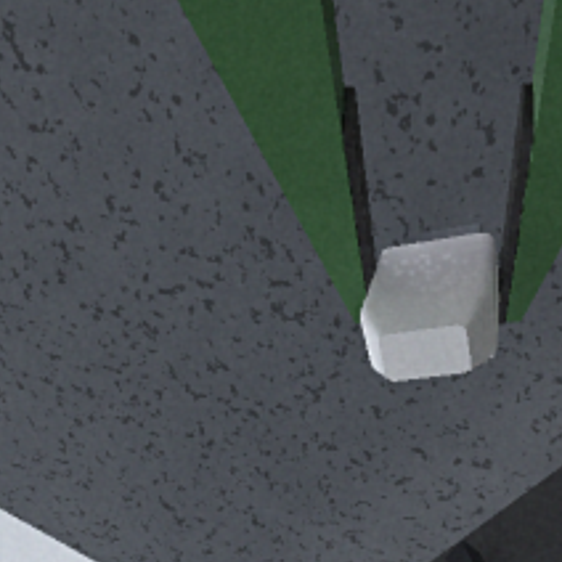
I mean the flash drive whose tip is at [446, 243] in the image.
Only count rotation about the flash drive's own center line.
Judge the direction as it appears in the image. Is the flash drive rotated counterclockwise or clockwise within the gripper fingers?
Counterclockwise
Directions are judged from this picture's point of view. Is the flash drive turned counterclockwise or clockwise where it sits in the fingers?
Counterclockwise
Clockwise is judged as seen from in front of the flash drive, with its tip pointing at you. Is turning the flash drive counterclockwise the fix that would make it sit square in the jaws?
Yes
